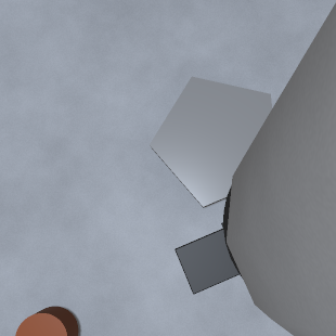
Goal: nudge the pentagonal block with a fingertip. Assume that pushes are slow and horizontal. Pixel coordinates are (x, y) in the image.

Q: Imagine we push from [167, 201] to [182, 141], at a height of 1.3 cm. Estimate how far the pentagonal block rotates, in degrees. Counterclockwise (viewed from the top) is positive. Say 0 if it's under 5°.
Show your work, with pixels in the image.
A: In the image, it goes mostly up.
The center of mass is at [218, 141].
The push's line passes left of the center of mass.
Pushing up, left of the center of mass, turns it clockwise.
Answer: -26
